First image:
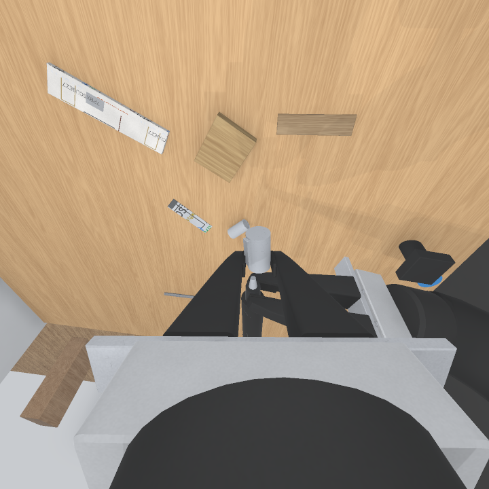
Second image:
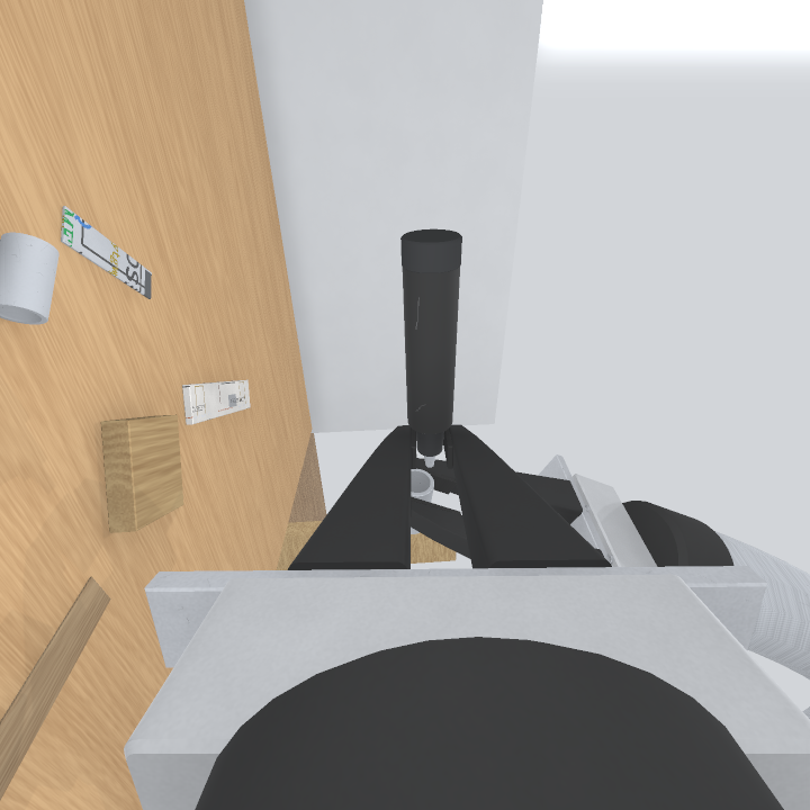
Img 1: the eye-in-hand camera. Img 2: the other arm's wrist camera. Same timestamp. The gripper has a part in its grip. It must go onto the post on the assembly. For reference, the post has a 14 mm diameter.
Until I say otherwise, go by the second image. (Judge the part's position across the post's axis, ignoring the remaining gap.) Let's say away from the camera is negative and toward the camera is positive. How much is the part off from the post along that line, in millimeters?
+5.0 mm
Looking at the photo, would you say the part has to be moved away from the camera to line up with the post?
Yes
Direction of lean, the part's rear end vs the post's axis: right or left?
left
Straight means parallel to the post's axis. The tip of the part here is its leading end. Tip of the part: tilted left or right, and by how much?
Right by 6°
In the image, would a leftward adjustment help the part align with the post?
No
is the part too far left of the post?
yes
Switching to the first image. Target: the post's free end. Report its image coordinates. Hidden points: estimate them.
x=253, y=277
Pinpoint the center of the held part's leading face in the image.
x=259, y=265
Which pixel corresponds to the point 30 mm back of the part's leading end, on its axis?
x=258, y=235
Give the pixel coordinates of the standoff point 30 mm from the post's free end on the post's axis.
x=253, y=251
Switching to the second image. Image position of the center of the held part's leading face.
x=416, y=481
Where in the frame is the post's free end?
x=429, y=464
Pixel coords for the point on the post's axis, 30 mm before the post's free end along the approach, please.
x=429, y=504
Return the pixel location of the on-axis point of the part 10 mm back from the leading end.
x=414, y=494
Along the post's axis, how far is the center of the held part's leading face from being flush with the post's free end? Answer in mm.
7.0 mm
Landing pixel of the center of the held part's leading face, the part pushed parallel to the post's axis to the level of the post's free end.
x=416, y=471
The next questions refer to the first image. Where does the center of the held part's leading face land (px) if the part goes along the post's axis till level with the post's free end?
x=258, y=271
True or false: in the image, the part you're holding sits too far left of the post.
False
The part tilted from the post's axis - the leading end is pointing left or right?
right
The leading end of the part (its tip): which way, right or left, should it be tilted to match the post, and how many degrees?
Left, 3°
